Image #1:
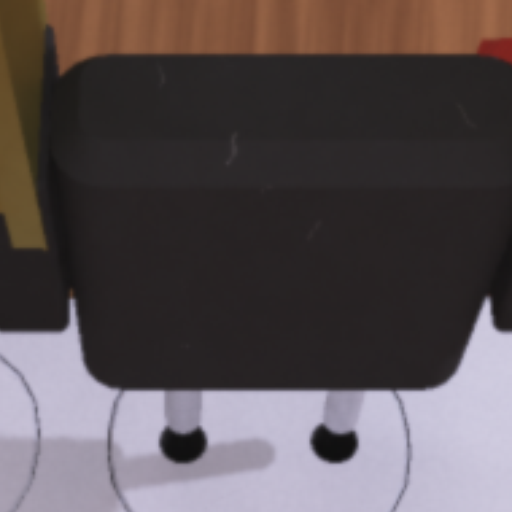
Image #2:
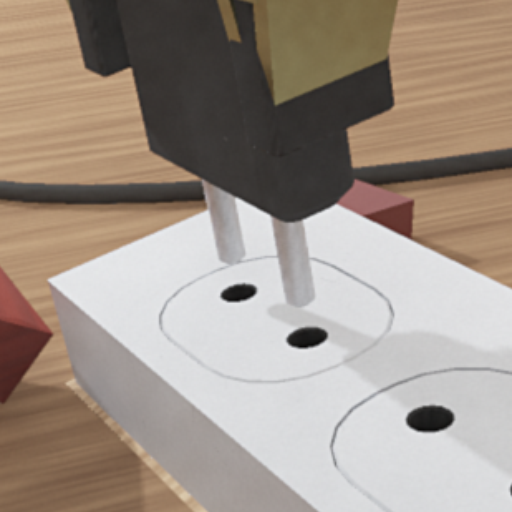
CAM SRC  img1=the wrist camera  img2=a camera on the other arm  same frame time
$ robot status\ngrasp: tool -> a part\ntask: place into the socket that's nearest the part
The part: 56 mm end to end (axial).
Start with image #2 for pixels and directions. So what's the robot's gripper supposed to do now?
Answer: It's lined up and straight, so guide it straight in.
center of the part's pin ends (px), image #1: [261, 419]
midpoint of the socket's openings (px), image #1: [258, 441]
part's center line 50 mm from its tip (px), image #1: [292, 144]
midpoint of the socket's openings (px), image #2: [271, 314]
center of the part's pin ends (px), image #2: [265, 279]
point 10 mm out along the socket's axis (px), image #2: [261, 257]
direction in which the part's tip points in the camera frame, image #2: [0.26, 0.85, 0.46]
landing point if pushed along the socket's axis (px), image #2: [271, 314]
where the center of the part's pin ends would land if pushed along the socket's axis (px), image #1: [258, 442]

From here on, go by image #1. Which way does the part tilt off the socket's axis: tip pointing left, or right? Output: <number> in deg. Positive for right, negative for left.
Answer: 0

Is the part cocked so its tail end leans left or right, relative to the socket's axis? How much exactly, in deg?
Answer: 0°
